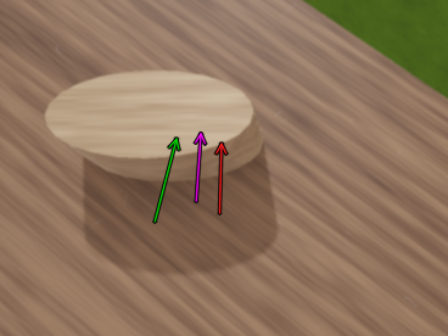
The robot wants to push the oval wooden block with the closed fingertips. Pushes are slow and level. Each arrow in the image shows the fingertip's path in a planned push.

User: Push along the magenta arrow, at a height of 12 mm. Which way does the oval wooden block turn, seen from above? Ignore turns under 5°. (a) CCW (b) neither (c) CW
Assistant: a

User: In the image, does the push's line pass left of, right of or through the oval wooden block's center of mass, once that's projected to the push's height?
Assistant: Right of it

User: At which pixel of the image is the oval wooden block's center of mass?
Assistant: [161, 128]

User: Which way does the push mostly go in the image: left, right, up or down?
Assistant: up

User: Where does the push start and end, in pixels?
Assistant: From [196, 201] to [200, 133]
